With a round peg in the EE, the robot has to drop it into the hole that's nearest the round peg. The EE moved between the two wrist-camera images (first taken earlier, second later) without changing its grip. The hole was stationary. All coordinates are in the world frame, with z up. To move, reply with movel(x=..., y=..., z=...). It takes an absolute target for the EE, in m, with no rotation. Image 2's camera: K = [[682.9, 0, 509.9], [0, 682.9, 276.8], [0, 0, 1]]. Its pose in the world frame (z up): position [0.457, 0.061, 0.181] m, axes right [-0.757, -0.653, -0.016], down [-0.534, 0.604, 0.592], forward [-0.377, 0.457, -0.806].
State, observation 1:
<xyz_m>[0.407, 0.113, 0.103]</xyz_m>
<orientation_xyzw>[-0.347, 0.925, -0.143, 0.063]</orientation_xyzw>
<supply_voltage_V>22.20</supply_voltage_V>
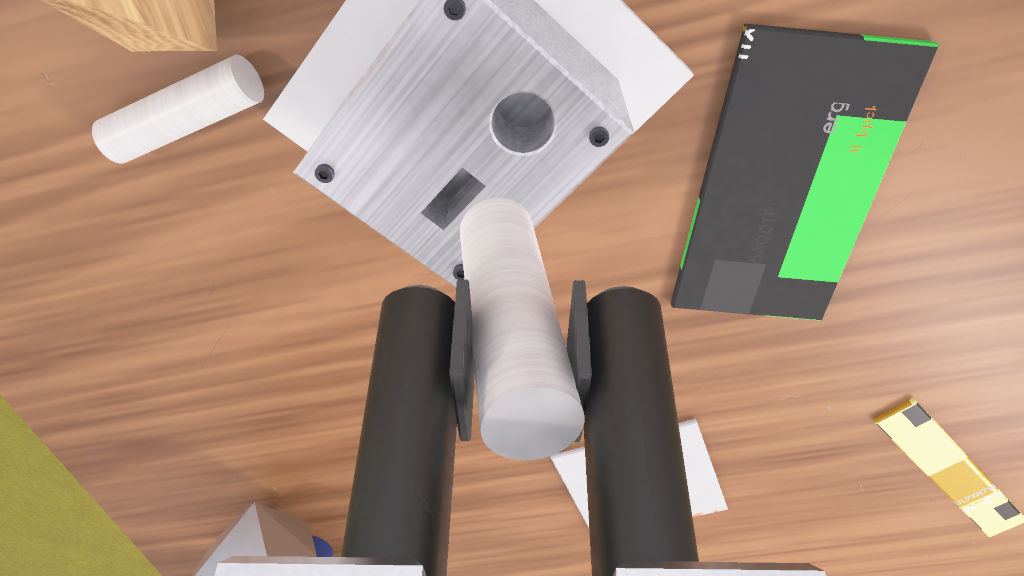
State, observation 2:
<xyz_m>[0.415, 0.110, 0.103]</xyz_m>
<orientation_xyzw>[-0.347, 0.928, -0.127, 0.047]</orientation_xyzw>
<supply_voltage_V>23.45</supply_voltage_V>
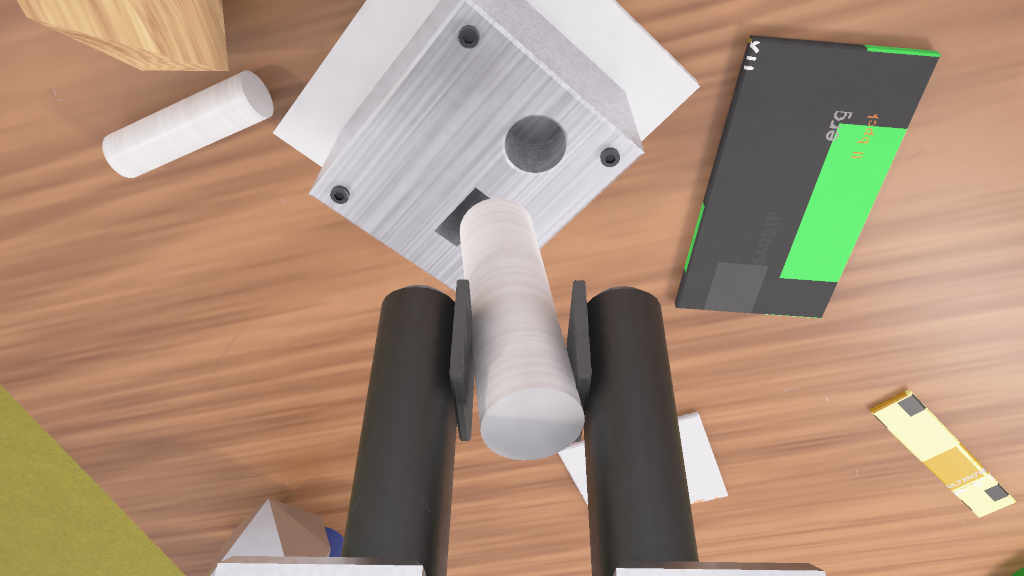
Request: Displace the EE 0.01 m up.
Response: movel(x=0.415, y=0.110, z=0.113)
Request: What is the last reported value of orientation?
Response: [-0.347, 0.928, -0.127, 0.047]
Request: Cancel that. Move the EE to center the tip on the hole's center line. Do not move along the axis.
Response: movel(x=0.409, y=0.105, z=0.103)
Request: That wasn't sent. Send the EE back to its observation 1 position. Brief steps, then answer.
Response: Now at [0.415, 0.110, 0.103]
Move by [-0.008, 0.003, 0.000]
x: 0.415 - 0.008 = 0.407
y: 0.110 + 0.003 = 0.113
z: 0.103 + 0.000 = 0.103
Final answer: movel(x=0.407, y=0.113, z=0.103)
